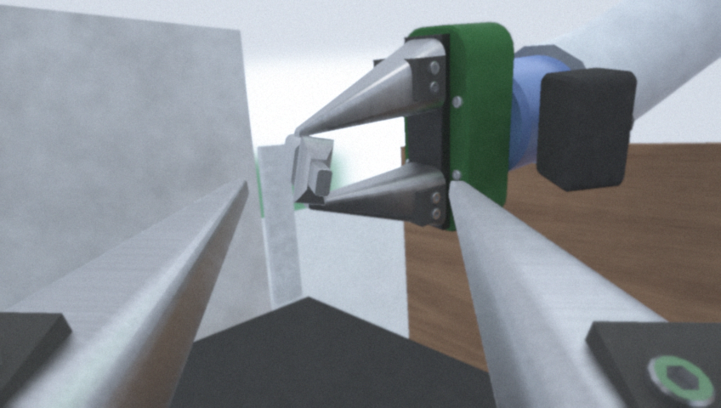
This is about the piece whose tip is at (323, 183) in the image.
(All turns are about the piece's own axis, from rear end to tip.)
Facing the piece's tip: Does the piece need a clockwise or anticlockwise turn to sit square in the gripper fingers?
Anticlockwise
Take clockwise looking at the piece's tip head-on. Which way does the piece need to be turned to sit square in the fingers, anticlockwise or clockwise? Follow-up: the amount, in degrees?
Anticlockwise, 15 degrees
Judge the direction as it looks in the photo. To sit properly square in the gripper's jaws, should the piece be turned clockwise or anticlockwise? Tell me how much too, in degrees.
Anticlockwise, 15 degrees
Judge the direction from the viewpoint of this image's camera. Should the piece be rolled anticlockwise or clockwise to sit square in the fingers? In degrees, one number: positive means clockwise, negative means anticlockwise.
-15
